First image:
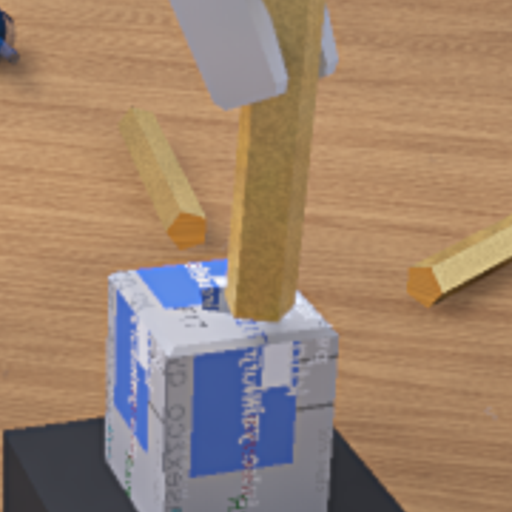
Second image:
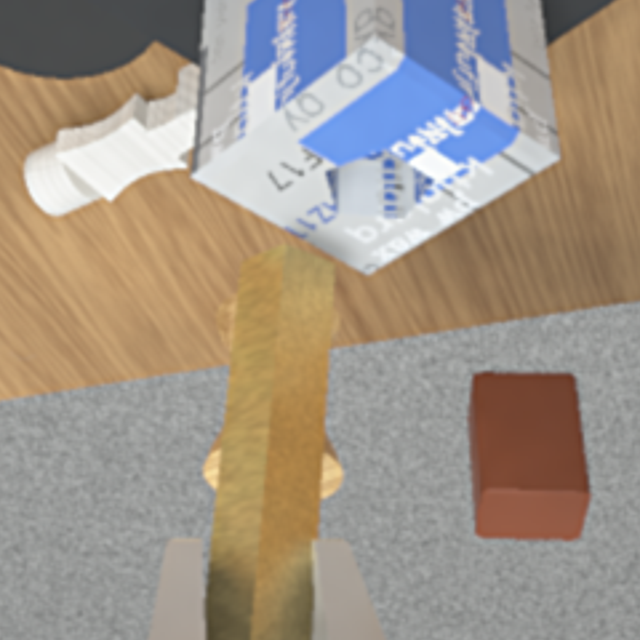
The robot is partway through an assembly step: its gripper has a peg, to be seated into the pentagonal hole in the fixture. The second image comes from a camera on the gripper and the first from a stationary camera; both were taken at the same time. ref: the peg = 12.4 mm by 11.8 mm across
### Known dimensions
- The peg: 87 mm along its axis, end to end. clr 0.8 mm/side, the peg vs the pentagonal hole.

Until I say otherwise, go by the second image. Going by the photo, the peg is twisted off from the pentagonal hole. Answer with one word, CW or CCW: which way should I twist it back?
CW
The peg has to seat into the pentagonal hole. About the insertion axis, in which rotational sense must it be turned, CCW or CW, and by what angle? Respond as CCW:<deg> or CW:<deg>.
CW:10
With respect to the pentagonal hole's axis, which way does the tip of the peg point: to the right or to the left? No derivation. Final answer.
Right
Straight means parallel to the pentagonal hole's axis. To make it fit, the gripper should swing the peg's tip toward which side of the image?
Left
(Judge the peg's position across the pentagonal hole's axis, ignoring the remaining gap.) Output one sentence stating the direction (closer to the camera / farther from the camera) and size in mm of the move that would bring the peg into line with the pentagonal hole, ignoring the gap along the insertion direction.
Move it 10.2 mm closer to the camera.
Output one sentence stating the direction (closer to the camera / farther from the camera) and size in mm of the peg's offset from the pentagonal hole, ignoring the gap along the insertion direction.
The peg is 10.2 mm farther from the camera.
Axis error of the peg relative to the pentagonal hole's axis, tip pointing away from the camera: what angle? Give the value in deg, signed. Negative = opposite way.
-3
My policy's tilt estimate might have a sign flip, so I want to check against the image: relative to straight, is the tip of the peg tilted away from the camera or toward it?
The tip is tilted toward the camera.
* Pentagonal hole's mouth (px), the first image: (234, 299)
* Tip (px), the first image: (258, 306)
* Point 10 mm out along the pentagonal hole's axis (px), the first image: (237, 249)
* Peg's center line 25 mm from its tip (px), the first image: (270, 177)
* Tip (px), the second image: (289, 270)
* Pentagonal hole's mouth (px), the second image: (377, 187)
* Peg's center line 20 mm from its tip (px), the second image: (277, 406)
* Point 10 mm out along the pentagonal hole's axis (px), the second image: (379, 249)
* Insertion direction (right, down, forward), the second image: [0.08, -0.76, 0.64]
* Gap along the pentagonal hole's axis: 6.1 mm
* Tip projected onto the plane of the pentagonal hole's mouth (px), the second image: (290, 234)
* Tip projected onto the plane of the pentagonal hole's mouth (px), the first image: (257, 337)
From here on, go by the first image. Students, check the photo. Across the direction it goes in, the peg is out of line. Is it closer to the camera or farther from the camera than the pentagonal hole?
Closer
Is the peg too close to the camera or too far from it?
Too close
